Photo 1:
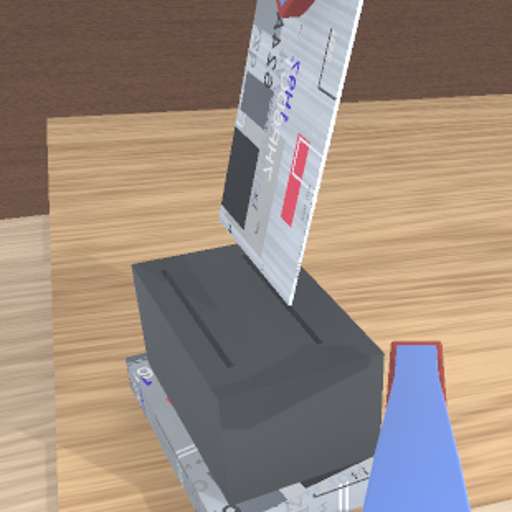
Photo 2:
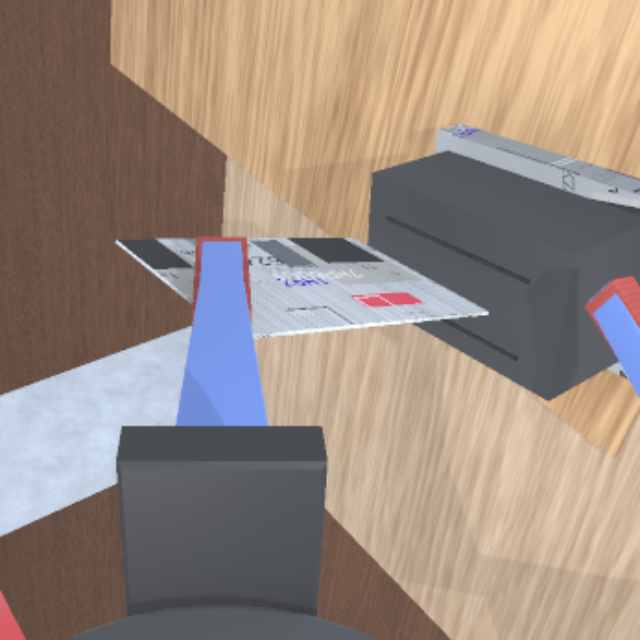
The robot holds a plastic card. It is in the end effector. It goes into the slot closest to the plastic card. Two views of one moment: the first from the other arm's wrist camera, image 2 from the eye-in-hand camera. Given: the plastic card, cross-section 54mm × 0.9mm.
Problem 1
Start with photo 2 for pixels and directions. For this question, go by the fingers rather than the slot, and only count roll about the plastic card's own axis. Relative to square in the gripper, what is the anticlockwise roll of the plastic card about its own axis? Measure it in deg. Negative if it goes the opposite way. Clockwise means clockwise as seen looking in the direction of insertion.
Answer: 0
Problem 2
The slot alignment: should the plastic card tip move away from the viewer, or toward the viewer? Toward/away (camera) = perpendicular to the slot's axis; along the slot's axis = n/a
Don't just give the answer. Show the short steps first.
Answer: Photo 2: tip at (415, 272), slot at (450, 247)
Photo 1: tip at (251, 259), slot at (278, 294)
Let g be the gap along the axis, d the offset away from photo 2's camera, and s the offset downward in photo 2
s ≈ 3.3 mm
In photo 2 it looks 12.1 mm out along the axis: 0.71 g + 0.7 d - 0.01 s = 12.1
In photo 1 it looks -6.7 mm across the axis (right is positive): -0.86 d - 0.51 s = -6.7
Solving: g = 11.3 mm, d = 5.8 mm
Answer: toward
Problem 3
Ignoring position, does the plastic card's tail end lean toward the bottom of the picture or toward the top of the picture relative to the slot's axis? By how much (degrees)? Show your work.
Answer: Tip at (415, 272)
50 mm back along its center line: (286, 279)
If it were straight, that would be at (281, 325)
The difference has a component of 40.8 px toward the top of the picture
At about 3.87 px/mm, that's 40.8 / 3.87 = 10.5 mm
Its tail end leans asin(10.5 / 50) = 12° that way, so its tip points toward the bottom of the picture
Answer: 12° up
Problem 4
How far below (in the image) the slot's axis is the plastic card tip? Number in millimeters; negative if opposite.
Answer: +3.3
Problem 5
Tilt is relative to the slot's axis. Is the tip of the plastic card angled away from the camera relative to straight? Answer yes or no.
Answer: yes
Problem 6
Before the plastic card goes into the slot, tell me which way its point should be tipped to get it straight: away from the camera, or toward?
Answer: Toward
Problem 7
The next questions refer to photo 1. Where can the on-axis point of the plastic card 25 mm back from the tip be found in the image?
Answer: (269, 172)
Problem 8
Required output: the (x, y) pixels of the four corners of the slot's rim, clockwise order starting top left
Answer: (240, 254), (245, 253), (321, 341), (315, 342)
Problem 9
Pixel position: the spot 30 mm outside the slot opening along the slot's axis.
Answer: (273, 195)
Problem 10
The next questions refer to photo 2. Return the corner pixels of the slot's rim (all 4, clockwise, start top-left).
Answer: (386, 215), (527, 279), (526, 284), (385, 220)
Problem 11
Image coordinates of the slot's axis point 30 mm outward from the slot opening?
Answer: (376, 275)
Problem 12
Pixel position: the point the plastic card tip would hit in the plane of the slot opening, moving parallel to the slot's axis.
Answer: (442, 262)
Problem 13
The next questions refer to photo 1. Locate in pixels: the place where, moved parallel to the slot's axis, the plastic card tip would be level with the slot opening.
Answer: (254, 295)
